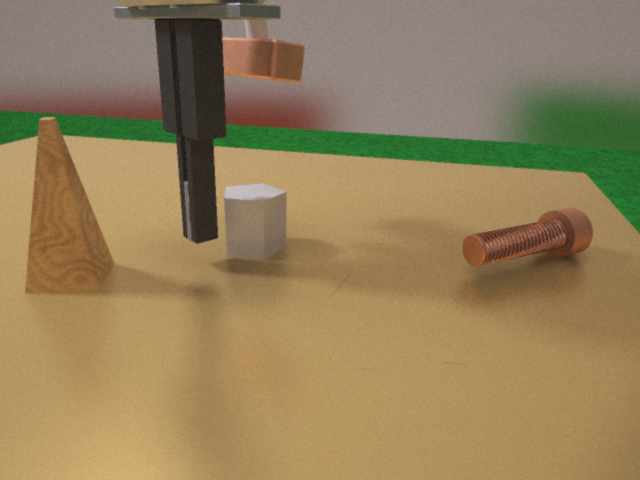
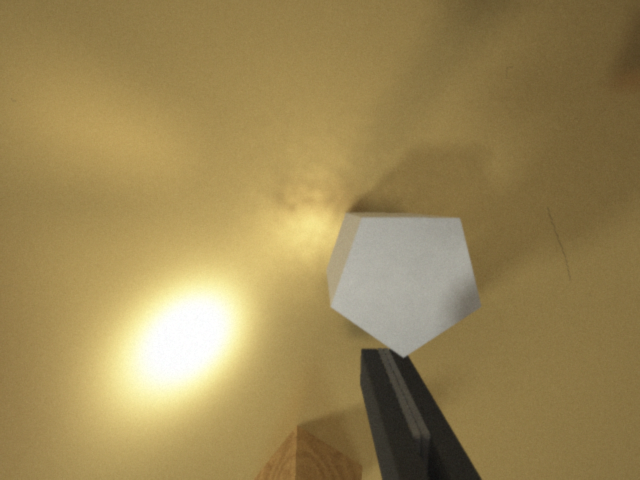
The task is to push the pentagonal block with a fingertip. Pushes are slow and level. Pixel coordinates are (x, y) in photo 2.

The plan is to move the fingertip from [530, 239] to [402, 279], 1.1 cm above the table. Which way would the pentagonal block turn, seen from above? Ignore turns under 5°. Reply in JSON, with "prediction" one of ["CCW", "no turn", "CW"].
{"prediction": "CW"}
